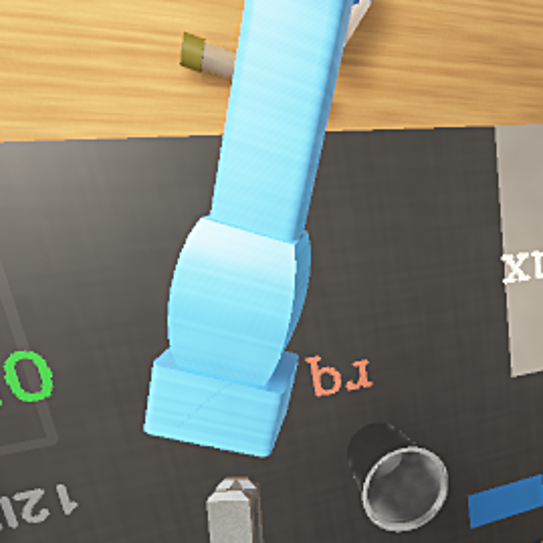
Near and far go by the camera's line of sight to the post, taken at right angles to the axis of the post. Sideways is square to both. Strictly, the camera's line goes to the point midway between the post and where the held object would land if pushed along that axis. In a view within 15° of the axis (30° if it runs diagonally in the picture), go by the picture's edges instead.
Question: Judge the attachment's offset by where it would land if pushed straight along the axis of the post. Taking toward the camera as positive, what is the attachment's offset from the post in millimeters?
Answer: 3.8 mm

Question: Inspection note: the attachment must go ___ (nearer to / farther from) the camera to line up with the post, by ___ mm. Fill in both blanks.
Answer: Farther from, 3.8 mm

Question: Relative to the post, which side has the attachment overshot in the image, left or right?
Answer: Left

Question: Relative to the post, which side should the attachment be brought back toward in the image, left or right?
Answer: Right

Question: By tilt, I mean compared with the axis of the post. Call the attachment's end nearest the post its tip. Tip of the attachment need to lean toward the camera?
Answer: Yes

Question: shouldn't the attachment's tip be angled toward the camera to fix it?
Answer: yes

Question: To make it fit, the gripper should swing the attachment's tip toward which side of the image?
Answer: Right

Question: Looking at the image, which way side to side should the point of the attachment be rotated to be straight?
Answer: Right
